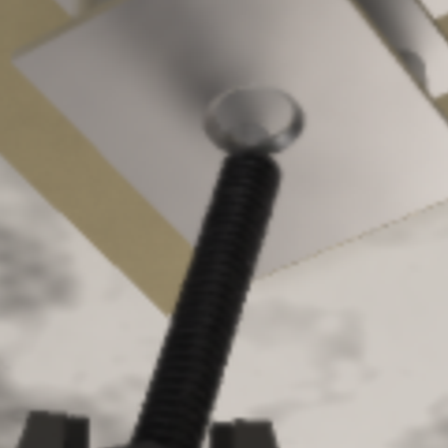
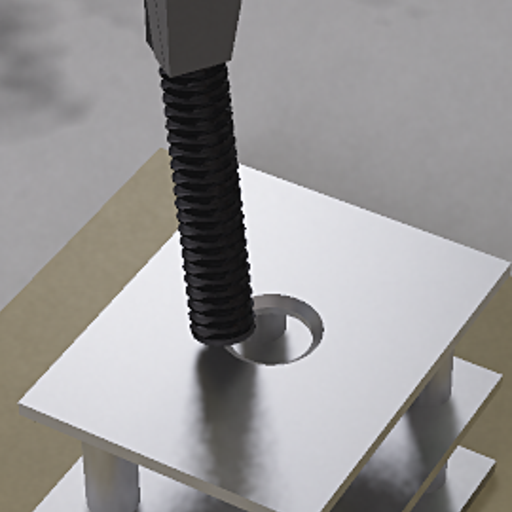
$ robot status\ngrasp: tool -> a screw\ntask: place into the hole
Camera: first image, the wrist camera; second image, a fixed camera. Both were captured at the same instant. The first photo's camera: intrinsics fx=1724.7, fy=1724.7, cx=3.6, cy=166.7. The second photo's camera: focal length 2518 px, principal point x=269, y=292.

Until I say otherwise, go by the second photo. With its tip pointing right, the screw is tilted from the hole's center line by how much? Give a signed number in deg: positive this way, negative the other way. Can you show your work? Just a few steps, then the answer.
Tip at x=223, y=331
20 mm back along its center line: x=200, y=129
If it were straight, that would be at x=219, y=155
The difference has a component of 19.1 px left
At about 11.87 px/mm, that's 19.1 / 11.87 = 1.6 mm
Its tail end leans asin(1.6 / 20) = 5° that way, so its tip points right
=> 5

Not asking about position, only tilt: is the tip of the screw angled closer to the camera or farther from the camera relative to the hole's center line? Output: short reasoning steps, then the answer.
Tip at x=223, y=331
20 mm back along its center line: x=200, y=129
If it were straight, that would be at x=219, y=155
The difference has a component of 32.0 px farther from the camera
At about 7.42 px/mm, that's 32.0 / 7.42 = 4.3 mm
Its tail end leans asin(4.3 / 20) = 12° that way, so its tip points closer to the camera
=> closer

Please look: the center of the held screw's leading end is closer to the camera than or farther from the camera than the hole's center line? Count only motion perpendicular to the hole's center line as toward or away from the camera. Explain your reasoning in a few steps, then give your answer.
The second photo: tip at x=223, y=331, hole at x=271, y=329
The first photo: tip at x=252, y=170, hole at x=253, y=122
Let g be the gap along the axis, d the offset away from the second photo's camera, and s the offset to the right in the second photo
s ≈ -4.2 mm
In the second photo it looks -0.1 mm out along the axis: 0.73 g + 0.68 d + 0.01 s = -0.1
In the first photo it looks 4.6 mm out along the axis: 0.69 g - 0.34 d - 0.64 s = 4.6
Solving: g = 1.8 mm, d = -2.0 mm
=> closer
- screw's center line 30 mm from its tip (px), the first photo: x=176, y=410
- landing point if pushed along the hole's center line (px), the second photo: x=224, y=345
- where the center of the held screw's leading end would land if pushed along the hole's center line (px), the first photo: x=252, y=157
